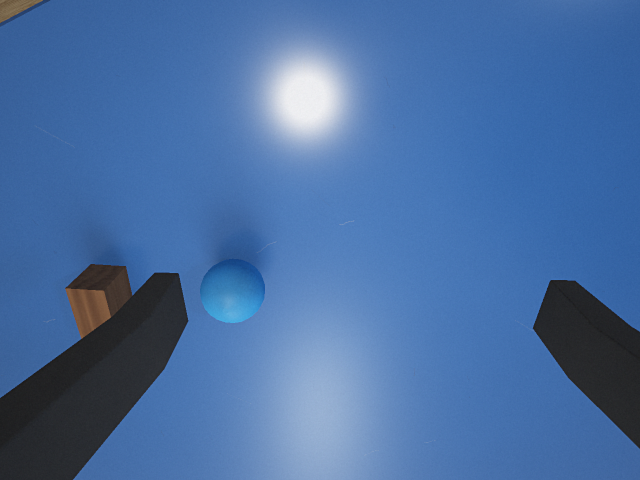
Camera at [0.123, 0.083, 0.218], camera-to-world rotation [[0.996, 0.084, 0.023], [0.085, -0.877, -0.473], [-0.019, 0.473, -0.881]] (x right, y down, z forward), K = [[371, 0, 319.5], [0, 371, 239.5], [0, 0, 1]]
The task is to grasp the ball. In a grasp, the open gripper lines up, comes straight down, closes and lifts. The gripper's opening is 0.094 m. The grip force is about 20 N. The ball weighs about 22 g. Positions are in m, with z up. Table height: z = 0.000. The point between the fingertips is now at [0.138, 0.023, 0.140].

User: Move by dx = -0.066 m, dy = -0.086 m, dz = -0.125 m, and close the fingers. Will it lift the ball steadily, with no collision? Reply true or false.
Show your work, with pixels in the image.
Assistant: Open fingertips: [160, 278] and [300, 281]
Their height above the table: 0.014 m
Way in: clear.
The fingers overlap it by 0.027 m from their tips.
Width at the pads: 0.041 m
Once gripped, the pads press on it head-on.
Weight: about 22 g
Center of mass: [233, 290], 0.004 m horizontally from the middle of where it's gripped
The pads can hold that.
Answer: true

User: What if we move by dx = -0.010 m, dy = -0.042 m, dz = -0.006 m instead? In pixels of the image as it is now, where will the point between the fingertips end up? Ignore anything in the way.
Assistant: [311, 389]

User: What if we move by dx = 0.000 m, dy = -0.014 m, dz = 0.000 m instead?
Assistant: [354, 342]

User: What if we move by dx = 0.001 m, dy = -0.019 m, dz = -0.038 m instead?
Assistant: [349, 280]

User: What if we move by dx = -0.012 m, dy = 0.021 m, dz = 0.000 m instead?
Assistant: [325, 225]

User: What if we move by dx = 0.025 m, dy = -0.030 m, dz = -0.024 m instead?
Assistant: [414, 332]

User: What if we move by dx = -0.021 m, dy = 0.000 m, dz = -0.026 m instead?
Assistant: [291, 247]

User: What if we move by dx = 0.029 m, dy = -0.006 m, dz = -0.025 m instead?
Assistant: [439, 276]
